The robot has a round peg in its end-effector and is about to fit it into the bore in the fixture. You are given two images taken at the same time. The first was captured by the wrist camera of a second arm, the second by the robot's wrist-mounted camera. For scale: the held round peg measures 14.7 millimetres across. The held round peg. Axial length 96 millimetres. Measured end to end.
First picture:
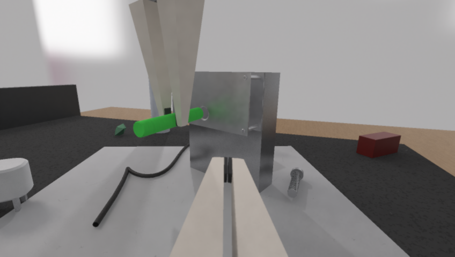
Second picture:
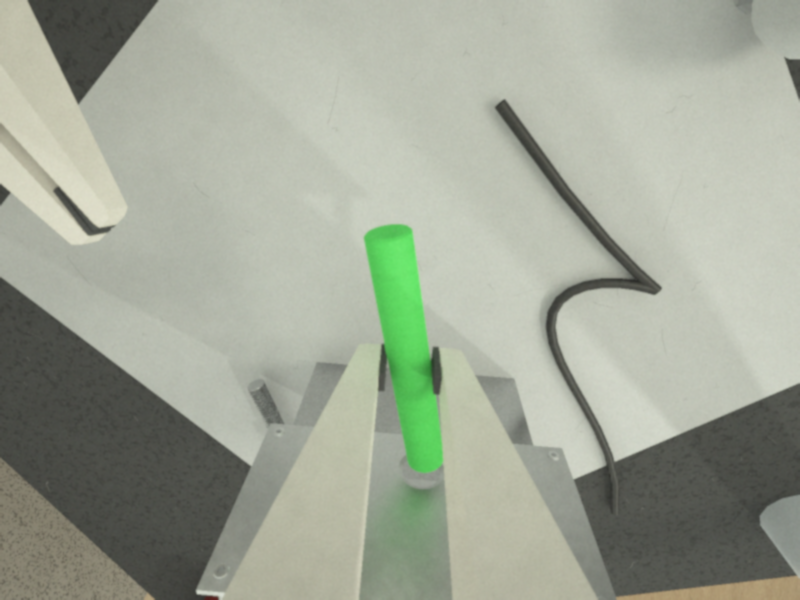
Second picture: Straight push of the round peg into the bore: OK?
Not yet. Tilt the round peg's back end 12° right, pivoting on its tip. Shift the round peg 1.3 mm left and 0.7 mm to the far side. Then slide it straight in.
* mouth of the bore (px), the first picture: (203, 113)
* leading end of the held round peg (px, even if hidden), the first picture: (198, 113)
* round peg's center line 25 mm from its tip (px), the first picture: (186, 116)
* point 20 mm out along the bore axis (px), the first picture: (191, 115)
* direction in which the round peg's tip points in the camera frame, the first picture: [0.46, -0.23, 0.86]
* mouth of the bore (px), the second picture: (421, 469)
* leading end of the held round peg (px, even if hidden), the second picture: (425, 458)
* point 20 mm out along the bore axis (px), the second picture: (425, 433)
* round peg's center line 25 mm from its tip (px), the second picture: (417, 411)
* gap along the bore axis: 7.3 mm
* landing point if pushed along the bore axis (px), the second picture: (424, 471)
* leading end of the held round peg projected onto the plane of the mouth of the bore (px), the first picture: (202, 112)
